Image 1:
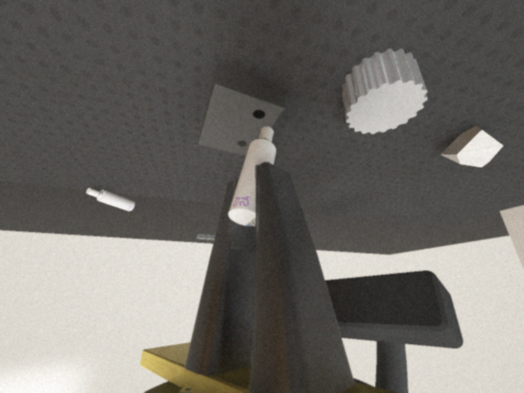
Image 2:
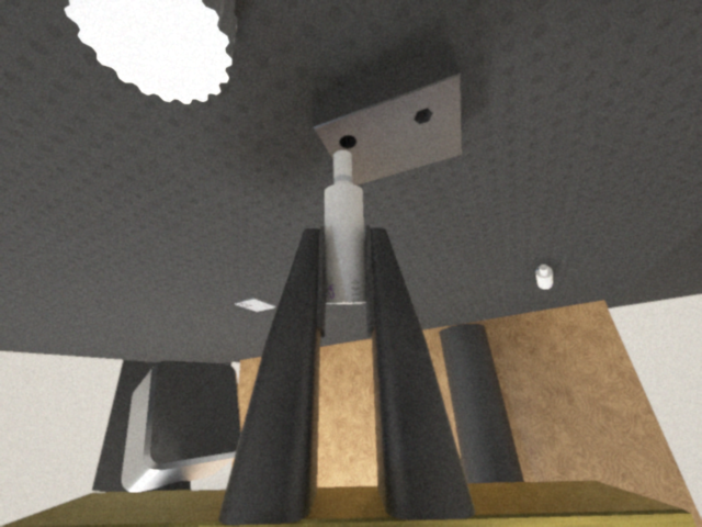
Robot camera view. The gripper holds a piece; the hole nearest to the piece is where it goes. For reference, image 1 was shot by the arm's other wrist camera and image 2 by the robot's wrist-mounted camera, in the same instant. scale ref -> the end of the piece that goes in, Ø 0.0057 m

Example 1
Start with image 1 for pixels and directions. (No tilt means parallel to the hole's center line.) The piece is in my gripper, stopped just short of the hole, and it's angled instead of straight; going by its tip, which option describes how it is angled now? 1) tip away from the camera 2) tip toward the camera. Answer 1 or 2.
1
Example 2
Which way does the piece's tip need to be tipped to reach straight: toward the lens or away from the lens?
Toward the lens, by 12°.
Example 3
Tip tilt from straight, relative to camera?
12° away from the camera.
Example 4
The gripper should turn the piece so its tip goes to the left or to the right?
So the tip goes to the left.
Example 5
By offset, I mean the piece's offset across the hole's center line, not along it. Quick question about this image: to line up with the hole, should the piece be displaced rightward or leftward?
It should be displaced leftward.
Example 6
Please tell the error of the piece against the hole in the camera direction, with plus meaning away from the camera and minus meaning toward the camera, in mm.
+1 mm
